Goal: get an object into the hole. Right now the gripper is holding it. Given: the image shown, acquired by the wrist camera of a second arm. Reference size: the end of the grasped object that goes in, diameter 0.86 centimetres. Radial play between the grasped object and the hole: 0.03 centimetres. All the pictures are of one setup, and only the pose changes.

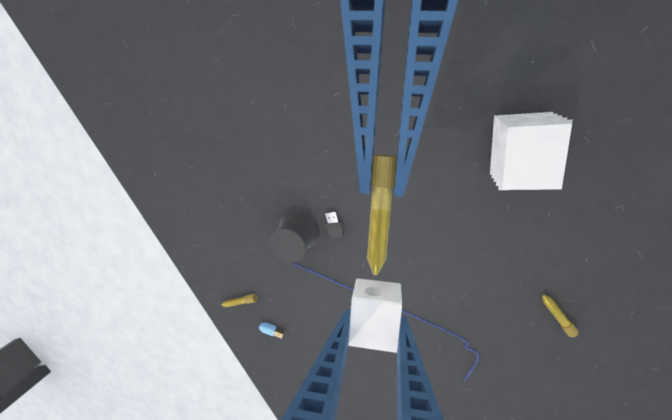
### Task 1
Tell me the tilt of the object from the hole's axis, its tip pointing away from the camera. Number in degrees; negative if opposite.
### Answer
0.0

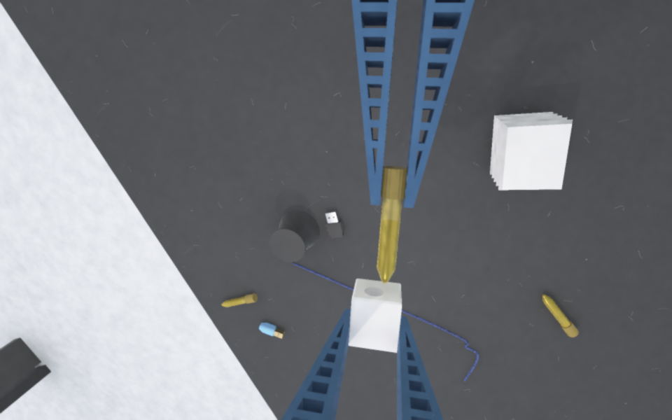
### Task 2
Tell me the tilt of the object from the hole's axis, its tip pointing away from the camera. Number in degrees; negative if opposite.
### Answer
0.0

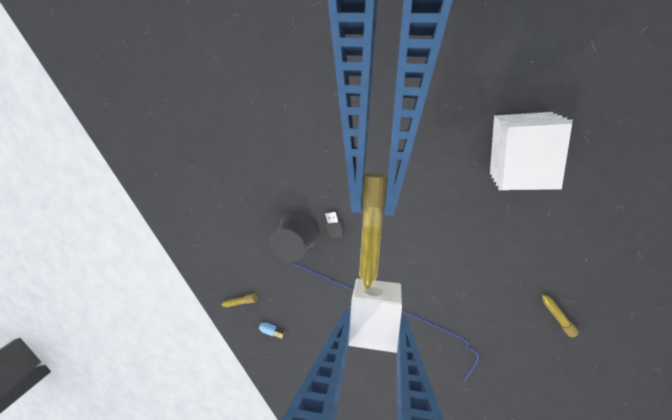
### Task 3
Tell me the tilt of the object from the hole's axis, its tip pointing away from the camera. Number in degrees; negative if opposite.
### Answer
0.0

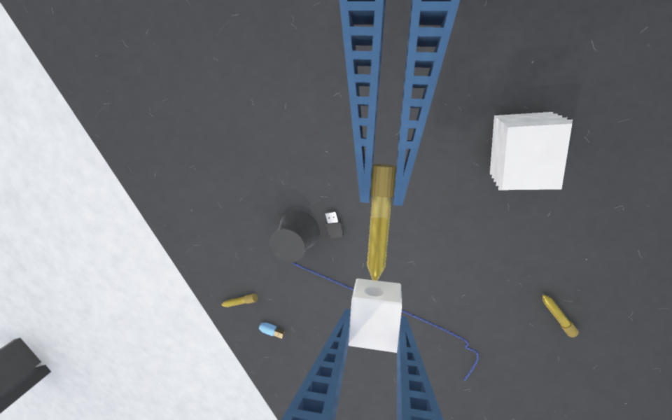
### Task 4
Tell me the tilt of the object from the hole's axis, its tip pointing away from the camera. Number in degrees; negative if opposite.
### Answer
0.0

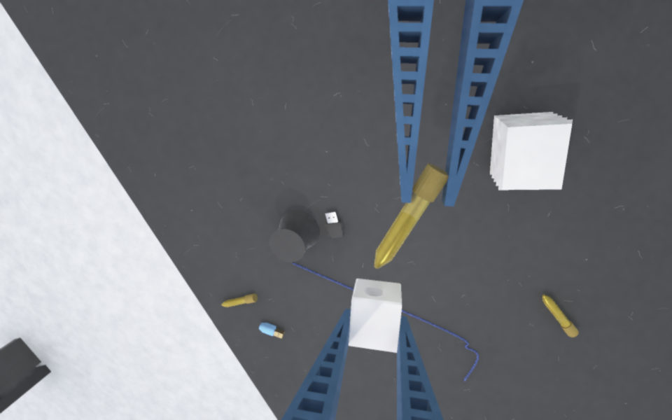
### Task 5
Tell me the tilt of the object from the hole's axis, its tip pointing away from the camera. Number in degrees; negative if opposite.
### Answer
6.5

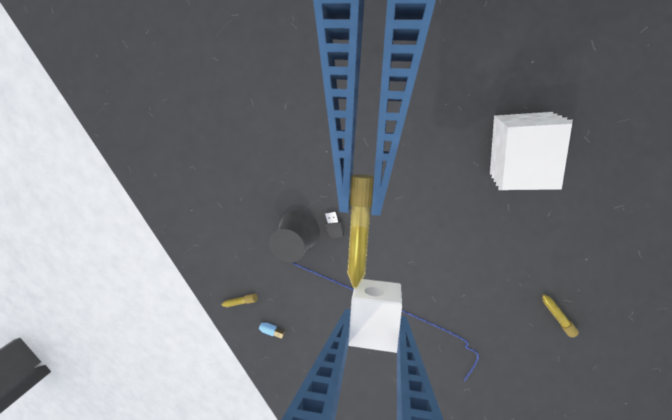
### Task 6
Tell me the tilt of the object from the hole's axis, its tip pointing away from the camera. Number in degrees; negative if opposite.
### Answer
-0.2

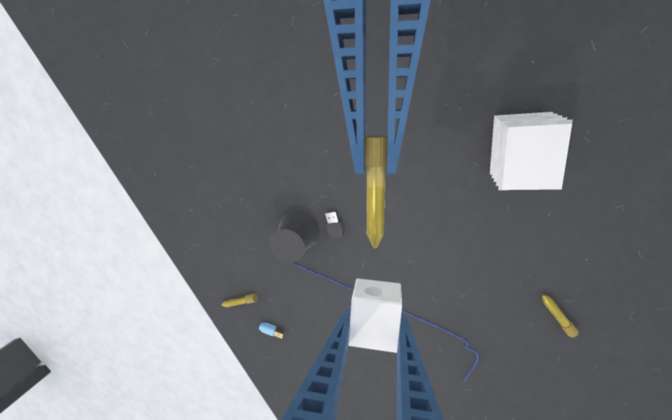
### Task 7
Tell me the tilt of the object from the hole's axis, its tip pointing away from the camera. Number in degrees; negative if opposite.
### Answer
4.8
